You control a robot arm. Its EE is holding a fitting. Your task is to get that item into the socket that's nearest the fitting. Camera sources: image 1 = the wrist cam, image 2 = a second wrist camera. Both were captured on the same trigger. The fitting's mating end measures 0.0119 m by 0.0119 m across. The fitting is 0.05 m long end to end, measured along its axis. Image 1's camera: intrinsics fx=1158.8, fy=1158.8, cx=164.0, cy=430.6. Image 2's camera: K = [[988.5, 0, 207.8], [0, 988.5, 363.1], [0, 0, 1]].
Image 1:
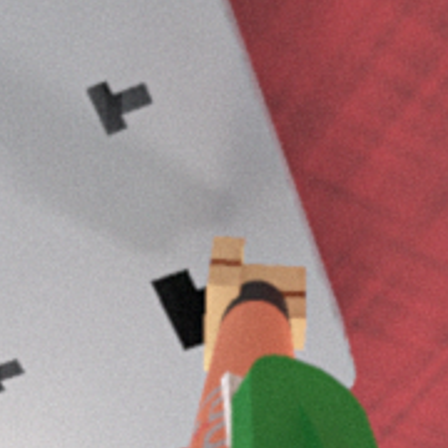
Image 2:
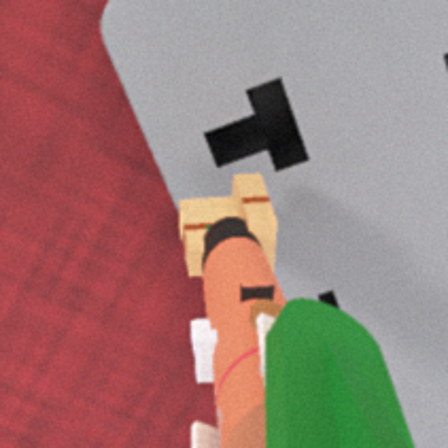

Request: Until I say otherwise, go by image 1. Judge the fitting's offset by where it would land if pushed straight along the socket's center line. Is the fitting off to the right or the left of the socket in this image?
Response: The right
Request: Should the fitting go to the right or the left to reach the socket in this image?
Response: The left
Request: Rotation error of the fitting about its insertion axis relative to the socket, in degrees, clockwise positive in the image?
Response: +22
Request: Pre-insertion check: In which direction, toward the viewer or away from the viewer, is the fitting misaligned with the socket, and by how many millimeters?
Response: Toward the viewer, 8 mm
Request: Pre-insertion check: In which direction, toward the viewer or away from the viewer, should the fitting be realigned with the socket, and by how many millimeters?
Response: Away from the viewer, 8 mm
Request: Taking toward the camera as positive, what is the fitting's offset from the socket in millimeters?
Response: 8 mm
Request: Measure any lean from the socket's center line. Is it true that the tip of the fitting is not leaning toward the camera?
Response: Yes
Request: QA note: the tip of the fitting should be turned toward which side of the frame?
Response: Left
